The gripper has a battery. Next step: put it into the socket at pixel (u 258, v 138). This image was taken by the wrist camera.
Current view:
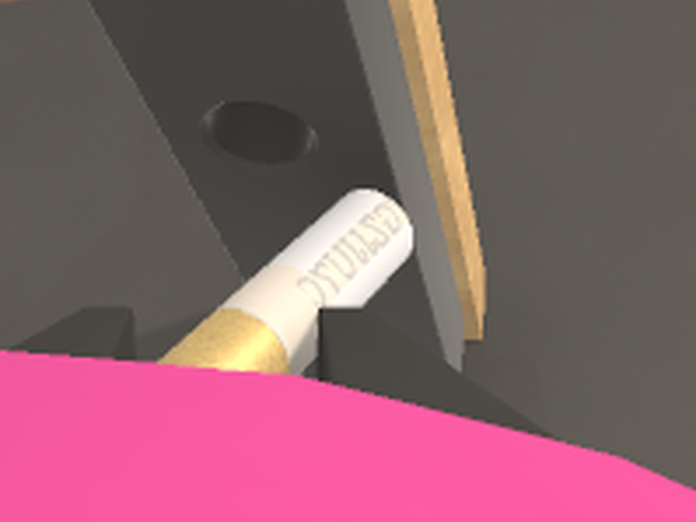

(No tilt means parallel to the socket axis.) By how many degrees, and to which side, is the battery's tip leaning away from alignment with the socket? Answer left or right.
26 degrees, right

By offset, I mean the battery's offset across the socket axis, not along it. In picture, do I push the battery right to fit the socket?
No

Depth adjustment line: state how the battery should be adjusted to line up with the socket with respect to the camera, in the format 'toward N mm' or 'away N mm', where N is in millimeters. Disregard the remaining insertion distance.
toward 8.2 mm

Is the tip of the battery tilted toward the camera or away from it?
away

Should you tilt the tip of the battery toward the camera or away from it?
toward

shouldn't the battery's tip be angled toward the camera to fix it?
yes
